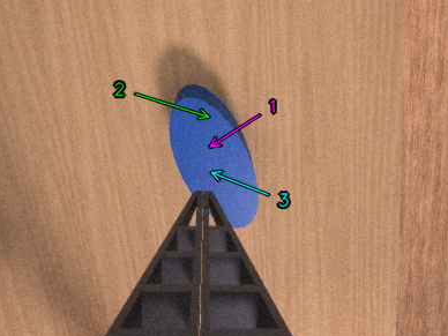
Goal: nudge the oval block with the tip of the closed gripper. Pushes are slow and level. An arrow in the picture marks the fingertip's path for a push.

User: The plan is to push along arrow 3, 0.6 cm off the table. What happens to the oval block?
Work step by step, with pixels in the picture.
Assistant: The push goes from (268, 194) to (211, 172).
In the picture, it goes mostly left.
The center of mass is at (214, 155). Projected to the push's height, it's at (214, 148).
The push's line passes below the center of mass.
Pushing left, below the center of mass, turns it clockwise.
Answer: It slides, and turns clockwise by about 25° (seen from above).
